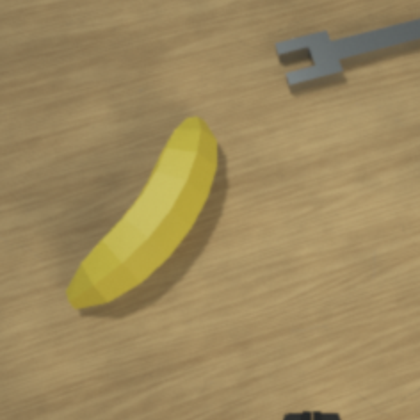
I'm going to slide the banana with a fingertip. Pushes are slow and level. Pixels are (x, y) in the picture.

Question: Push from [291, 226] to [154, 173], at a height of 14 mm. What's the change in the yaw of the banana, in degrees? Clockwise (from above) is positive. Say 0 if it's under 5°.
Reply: -35

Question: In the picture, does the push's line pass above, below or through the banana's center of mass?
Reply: Above it

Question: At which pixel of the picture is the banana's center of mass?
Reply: [157, 211]
